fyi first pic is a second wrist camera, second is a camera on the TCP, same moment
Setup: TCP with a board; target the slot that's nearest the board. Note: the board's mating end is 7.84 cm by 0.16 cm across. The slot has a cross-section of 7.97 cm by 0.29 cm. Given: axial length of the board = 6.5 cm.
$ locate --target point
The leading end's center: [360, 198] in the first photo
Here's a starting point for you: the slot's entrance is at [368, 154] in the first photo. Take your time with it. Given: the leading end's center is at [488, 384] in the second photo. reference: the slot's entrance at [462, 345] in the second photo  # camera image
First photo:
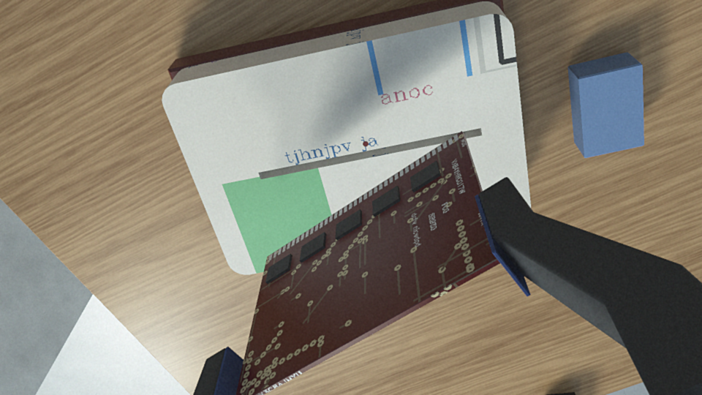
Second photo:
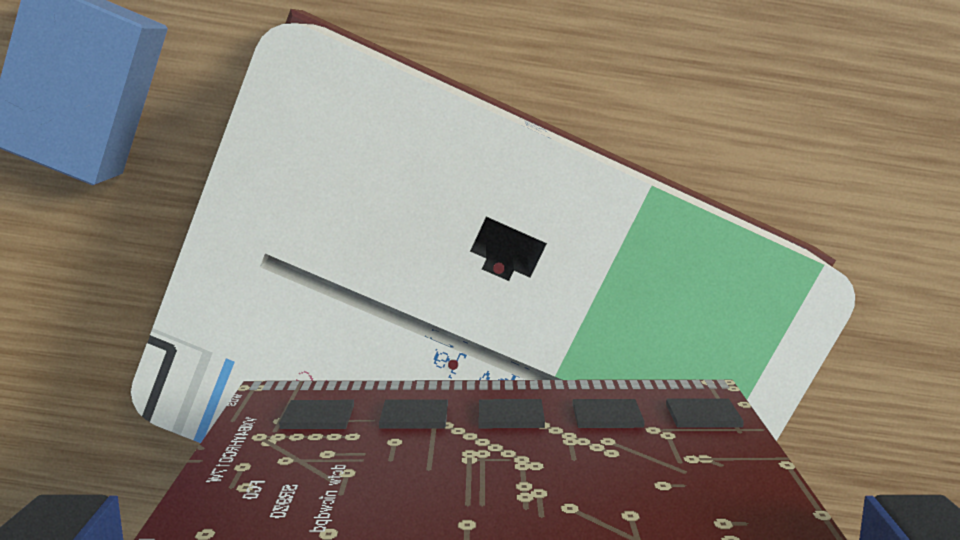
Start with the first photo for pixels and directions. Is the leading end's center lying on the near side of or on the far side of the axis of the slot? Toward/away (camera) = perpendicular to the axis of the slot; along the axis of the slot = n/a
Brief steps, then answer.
The first photo: leading end at [360, 198], slot at [368, 154]
The second photo: leading end at [488, 384], slot at [462, 345]
Let g be the gap along the axis, d the offset away from the first photo's camera, and s the offset to the right in the first photo
s ≈ -2.8 mm
In the first photo it looks 14.3 mm out along the axis: 0.45 g + 0.89 d + 0.01 s = 14.3
In the second photo it looks 5.9 mm out along the axis: 0.35 g - 0.8 d - 0.49 s = 5.9
Solving: g = 23.1 mm, d = 4.4 mm
Answer: far side
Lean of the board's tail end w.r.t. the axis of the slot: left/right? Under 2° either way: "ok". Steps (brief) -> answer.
Leading end at [360, 198]
50 mm back along its center line: [358, 299]
If it were straight, that would be at [359, 299]
The difference has a component of 0.8 px left
At about 3.93 px/mm, that's 0.8 / 3.93 = 0.2 mm
Its tail end leans asin(0.2 / 50) = 0° that way
Answer: ok
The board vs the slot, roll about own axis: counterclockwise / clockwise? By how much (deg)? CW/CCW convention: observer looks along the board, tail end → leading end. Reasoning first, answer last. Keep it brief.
Across its leading end, its midline runs from [272, 255] to [458, 135]
Matched to the slot, that would run from [249, 219] to [475, 177]
So it's rolled about 24° counterclockwise
Answer: counterclockwise, 24°
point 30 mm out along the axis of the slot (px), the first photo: [369, 198]
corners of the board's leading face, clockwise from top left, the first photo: [270, 253], [457, 133], [459, 137], [274, 256]
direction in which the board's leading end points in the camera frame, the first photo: [0.01, -0.51, 0.86]
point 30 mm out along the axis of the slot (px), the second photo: [456, 412]
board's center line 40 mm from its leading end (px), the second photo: [490, 519]
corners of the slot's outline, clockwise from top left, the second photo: [267, 254], [652, 417], [645, 430], [262, 268]
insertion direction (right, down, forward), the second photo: [0.00, -0.27, 0.96]
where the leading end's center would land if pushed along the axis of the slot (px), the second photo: [488, 335]
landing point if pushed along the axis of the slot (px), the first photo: [360, 165]
